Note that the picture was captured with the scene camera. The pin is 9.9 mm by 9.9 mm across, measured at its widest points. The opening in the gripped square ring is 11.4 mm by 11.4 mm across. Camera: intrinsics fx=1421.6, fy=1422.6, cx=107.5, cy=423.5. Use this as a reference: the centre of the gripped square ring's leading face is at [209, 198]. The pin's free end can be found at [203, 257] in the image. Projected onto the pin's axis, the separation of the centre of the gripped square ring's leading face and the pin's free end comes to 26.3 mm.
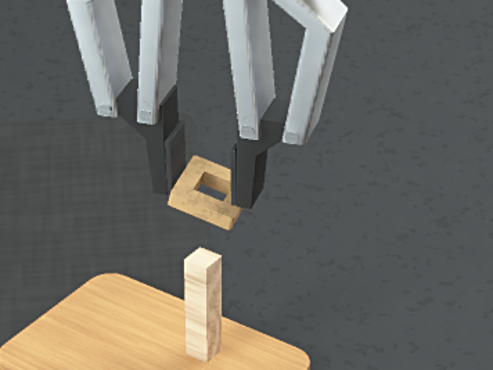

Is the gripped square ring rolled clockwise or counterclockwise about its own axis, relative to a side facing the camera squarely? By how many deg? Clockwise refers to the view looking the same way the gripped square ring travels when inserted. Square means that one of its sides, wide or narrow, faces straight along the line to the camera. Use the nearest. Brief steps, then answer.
Across its lower end, its midline runs from [178, 185] to [241, 211]
Square to the camera, that would run from [177, 189] to [242, 208]
So it's rolled about 9° clockwise
=> clockwise, 9°

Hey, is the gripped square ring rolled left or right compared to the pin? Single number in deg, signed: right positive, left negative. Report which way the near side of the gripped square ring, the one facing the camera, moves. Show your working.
Across its lower end, its midline runs from [178, 185] to [241, 211]
Matched to the pin, that would run from [183, 181] to [236, 216]
So it's rolled about 16° right
=> 16

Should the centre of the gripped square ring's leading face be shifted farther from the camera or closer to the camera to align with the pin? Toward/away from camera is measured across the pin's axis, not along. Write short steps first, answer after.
Lower end at [209, 198], pin at [203, 257]
Gap along the axis ≈ 26.3 mm
Pushed straight on, it lands at [210, 260]
Its miss has a component of 3.2 px closer to the camera
Scale that way ≈ 1.55 px/mm
Offset = 3.2 / 1.55 = 2.1 mm
=> farther

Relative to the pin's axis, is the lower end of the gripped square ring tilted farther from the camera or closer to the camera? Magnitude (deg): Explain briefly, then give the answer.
Lower end at [209, 198]
10 mm back along its center line: [216, 177]
If it were straight, that would be at [209, 174]
The difference has a component of 2.3 px closer to the camera
At about 1.5 px/mm, that's 2.3 / 1.5 = 1.5 mm
Its top leans asin(1.5 / 10) = 9° that way, so its lower end points farther from the camera
=> farther, 9°
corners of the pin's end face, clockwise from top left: [184, 259], [200, 247], [221, 255], [206, 268]
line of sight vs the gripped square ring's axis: 50°
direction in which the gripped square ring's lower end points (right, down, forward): [-0.17, 0.63, 0.76]
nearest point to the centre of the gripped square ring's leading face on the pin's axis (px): [202, 195]
